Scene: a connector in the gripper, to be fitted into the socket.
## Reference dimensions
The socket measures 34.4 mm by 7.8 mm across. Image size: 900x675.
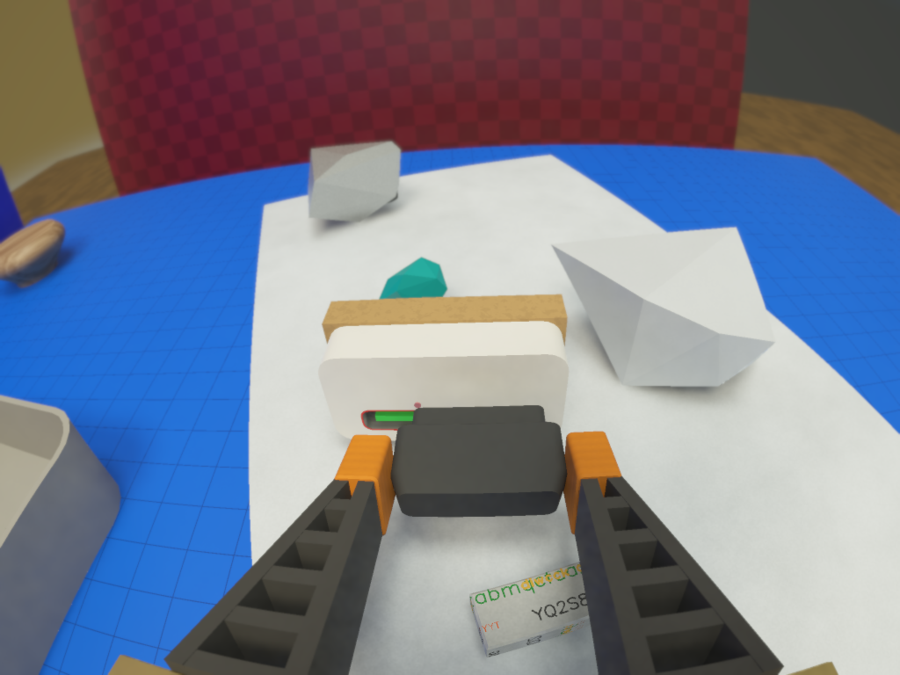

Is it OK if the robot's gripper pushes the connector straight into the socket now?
Not yet. Move the connector 16.1 mm left and 14.3 mm to the far side. Then guide it straight in.

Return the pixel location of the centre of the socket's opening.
(420, 420)

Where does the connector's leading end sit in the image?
(478, 415)

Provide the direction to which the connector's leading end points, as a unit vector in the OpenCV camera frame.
[0.05, -0.61, 0.79]

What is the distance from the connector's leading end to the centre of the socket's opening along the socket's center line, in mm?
9.8
